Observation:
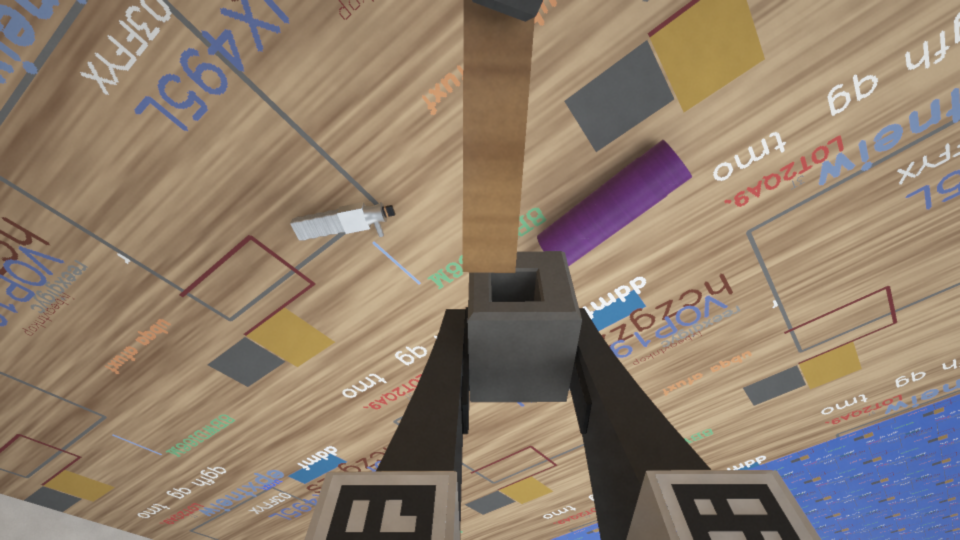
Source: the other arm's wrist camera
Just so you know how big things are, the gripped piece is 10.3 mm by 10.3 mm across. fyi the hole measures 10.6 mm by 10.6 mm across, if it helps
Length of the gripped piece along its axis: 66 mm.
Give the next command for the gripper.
Swing the gripped piece's back end 7 degrees to the near side, pivoting on its tip. Shift the gripped piece 5.9 mm right and 3.6 mm to the far side. Then slide it straight in.
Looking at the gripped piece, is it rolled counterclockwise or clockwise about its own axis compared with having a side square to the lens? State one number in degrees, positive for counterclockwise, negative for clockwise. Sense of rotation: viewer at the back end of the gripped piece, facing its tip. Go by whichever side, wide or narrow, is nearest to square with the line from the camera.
2
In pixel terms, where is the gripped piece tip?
(488, 260)
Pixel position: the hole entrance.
(515, 284)
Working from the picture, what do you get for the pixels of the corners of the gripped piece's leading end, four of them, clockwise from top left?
(463, 247), (511, 248), (515, 273), (462, 272)
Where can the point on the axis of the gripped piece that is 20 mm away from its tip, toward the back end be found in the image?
(492, 164)
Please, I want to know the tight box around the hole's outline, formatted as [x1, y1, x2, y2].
[490, 269, 541, 300]
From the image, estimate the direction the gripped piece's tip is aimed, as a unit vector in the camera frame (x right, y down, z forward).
[-0.02, 0.84, 0.53]
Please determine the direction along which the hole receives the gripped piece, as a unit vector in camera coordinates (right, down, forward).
[0.01, 0.78, 0.63]
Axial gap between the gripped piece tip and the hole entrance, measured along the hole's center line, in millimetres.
9.0 mm
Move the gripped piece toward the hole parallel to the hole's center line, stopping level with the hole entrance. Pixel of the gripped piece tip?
(488, 293)
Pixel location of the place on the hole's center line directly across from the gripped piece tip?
(517, 250)
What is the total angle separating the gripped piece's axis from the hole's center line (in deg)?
7
